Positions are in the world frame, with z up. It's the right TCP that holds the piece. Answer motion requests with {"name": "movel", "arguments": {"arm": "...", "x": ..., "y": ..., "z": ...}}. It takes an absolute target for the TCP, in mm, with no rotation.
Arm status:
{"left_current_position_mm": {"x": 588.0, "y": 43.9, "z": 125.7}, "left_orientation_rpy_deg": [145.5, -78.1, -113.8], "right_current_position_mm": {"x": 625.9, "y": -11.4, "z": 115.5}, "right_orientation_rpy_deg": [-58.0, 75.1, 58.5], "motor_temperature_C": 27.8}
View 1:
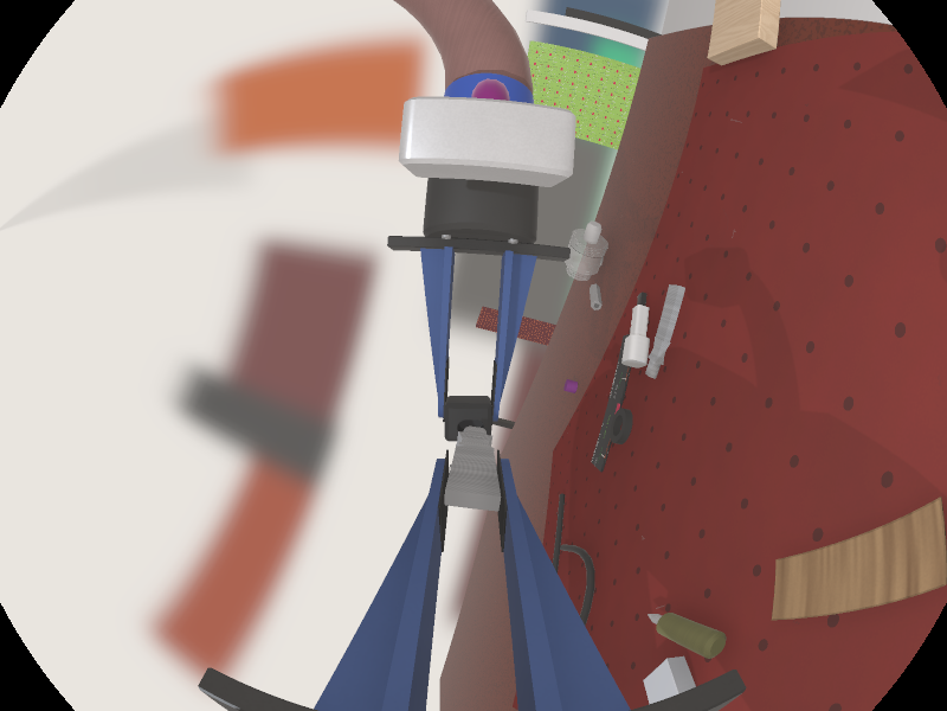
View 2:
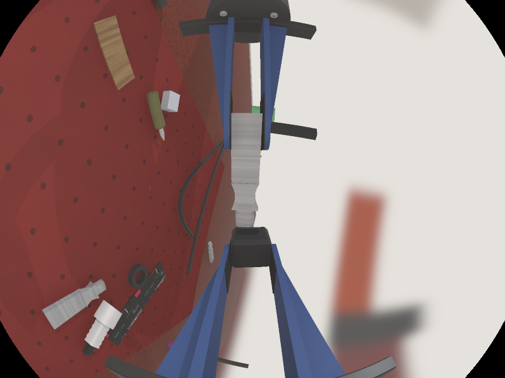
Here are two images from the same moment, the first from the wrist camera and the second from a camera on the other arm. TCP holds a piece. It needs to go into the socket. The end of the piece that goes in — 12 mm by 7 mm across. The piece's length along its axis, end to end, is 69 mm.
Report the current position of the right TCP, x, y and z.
{"x": 625.9, "y": -11.4, "z": 115.5}
